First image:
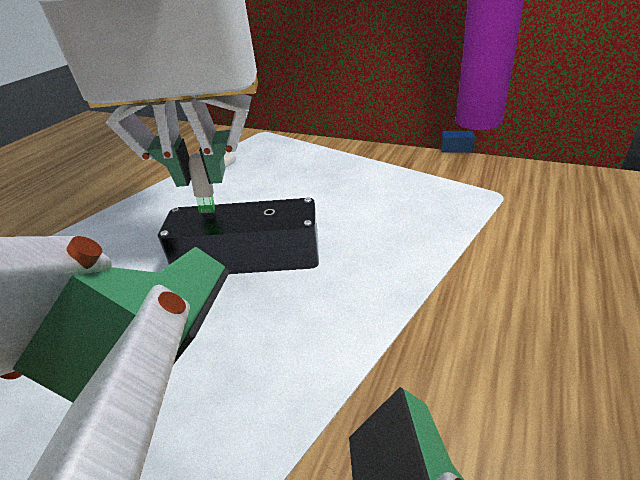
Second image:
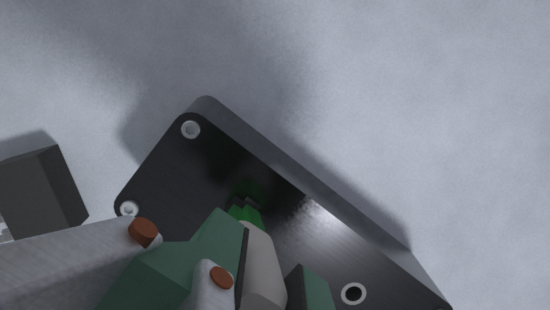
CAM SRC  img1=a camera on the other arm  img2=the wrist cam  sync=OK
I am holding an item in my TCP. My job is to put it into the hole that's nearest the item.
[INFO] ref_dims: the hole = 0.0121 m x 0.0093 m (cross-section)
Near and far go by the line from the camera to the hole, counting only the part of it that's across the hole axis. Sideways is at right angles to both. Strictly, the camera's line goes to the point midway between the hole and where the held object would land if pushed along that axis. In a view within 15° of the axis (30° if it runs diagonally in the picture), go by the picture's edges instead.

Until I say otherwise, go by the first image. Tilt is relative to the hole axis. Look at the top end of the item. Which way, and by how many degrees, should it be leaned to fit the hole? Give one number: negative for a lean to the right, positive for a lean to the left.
+5°

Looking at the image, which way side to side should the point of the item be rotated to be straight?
Right

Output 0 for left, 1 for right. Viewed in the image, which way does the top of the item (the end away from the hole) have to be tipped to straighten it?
0

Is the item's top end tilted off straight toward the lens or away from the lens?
Away from the lens, 2 degrees.

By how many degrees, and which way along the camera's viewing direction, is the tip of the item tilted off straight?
2° toward the camera
